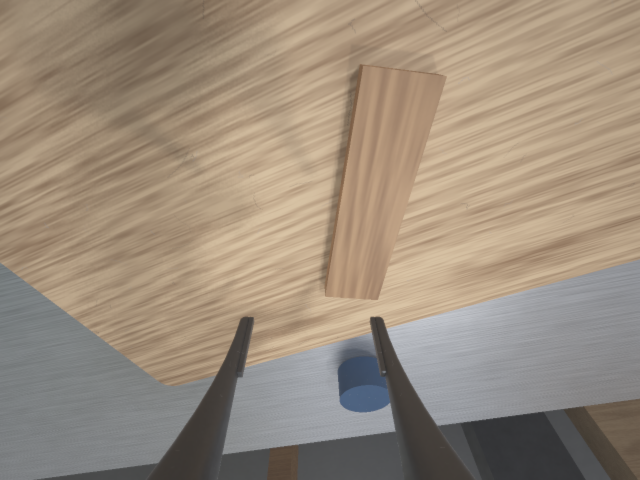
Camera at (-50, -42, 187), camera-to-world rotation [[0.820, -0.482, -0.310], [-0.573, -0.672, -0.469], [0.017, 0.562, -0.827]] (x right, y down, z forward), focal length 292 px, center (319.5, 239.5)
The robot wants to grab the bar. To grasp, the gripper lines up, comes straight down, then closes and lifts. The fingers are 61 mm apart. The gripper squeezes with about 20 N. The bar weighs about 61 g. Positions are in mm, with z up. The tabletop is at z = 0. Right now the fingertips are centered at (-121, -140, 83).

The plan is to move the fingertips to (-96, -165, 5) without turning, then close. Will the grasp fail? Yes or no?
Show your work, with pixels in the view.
Open fingertips: (319, 243) and (398, 243)
Their height above the table: 5 mm
Way in: clear.
The fingers overlap it by 8 mm from their tips.
Width at the pads: 44 mm
Once gripped, the pads press on it about 5° from head-on.
Weight: about 61 g
Center of mass: (370, 206), 33 mm horizontally from the middle of where it's gripped
The pads can hold that.
Answer: No

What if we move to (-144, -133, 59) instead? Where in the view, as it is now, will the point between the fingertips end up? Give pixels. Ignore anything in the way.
(274, 296)

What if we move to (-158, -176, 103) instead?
(296, 405)

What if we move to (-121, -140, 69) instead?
(312, 298)

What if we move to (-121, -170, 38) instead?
(337, 291)

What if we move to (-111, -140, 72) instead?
(327, 295)

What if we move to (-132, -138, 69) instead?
(295, 305)

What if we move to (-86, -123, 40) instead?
(344, 220)

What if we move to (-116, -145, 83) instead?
(325, 320)
